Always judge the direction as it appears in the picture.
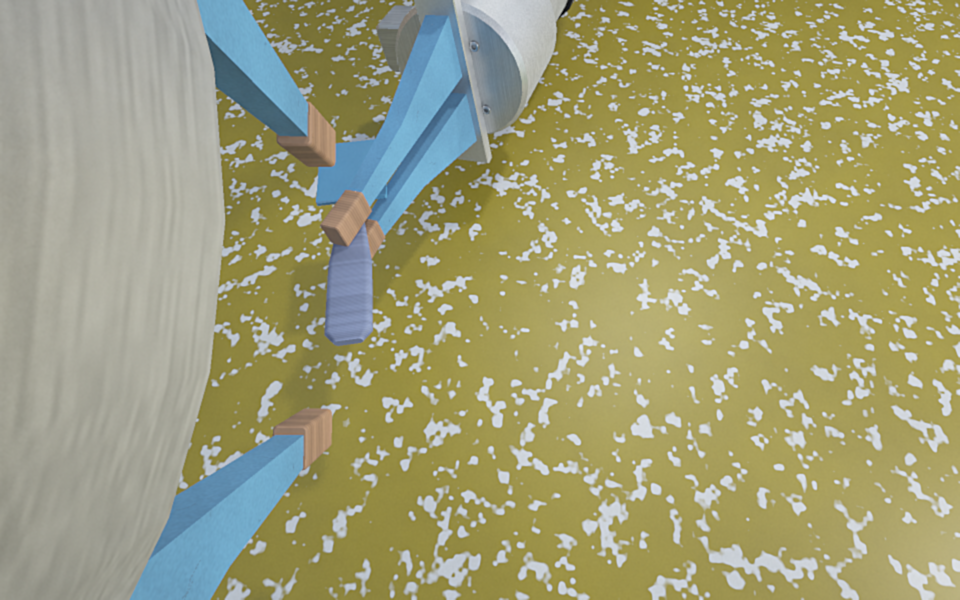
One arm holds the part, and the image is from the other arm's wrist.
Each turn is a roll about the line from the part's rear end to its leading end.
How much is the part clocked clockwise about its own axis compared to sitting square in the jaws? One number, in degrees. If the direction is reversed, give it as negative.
+9

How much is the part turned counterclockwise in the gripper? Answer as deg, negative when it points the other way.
-9

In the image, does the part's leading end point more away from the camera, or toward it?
Toward
